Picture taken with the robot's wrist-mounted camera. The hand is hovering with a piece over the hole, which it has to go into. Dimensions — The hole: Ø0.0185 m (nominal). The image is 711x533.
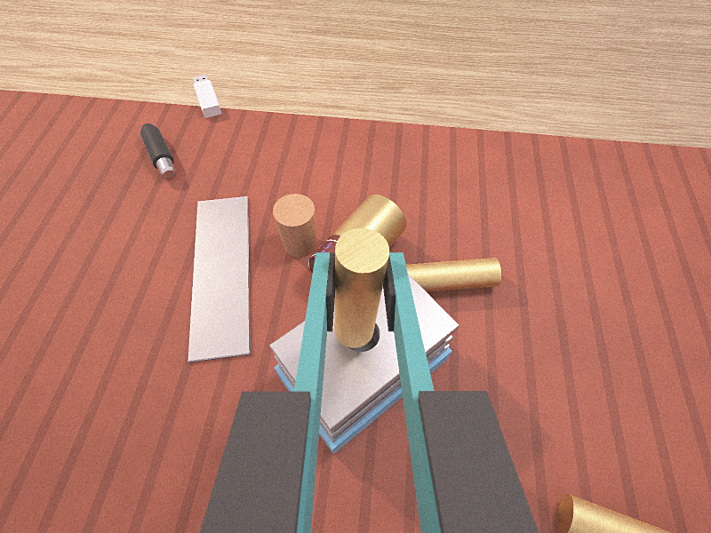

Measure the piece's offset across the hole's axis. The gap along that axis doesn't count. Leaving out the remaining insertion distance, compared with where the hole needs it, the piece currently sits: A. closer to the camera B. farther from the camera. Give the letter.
A
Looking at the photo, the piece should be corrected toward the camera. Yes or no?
No
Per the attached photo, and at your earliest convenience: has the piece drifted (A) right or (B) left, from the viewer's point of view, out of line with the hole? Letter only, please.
B
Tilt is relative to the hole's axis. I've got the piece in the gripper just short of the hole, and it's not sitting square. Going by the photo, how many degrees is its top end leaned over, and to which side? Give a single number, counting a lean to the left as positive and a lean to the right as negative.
-2°
